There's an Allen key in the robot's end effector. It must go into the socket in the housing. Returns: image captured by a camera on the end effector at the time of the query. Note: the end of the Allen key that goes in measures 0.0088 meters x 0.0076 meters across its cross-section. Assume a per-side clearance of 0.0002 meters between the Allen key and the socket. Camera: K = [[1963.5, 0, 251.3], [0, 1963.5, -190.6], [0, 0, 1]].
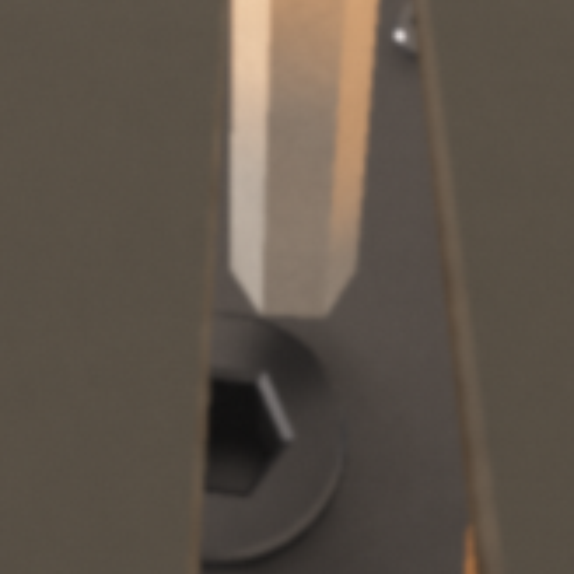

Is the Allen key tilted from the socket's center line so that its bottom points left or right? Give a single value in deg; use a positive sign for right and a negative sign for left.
-1

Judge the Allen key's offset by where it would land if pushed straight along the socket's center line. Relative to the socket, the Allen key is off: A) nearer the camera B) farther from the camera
B

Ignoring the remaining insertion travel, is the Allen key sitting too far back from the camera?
Yes.

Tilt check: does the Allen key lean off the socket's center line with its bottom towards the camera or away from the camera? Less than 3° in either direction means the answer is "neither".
Towards

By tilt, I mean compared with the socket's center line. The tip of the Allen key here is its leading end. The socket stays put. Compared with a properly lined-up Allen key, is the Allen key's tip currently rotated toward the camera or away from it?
The tip is rotated 8° toward the camera.

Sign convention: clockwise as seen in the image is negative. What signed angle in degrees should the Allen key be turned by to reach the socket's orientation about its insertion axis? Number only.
-6

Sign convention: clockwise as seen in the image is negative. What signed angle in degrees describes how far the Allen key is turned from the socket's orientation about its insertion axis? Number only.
6

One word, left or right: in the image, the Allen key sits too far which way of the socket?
right

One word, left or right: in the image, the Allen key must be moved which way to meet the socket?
left

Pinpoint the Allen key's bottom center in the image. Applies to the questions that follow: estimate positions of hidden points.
[292, 273]

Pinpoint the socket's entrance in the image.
[219, 429]

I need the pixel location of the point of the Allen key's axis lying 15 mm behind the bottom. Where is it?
[298, 141]

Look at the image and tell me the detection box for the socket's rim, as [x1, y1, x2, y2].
[158, 372, 281, 487]

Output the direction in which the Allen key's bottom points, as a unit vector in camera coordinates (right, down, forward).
[-0.01, 0.74, 0.68]

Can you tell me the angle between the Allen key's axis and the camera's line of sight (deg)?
34

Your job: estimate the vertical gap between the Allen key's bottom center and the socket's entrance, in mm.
7.1

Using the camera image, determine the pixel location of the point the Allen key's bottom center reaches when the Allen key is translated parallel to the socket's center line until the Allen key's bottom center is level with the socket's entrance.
[292, 316]

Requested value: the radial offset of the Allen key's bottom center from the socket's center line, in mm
9.9
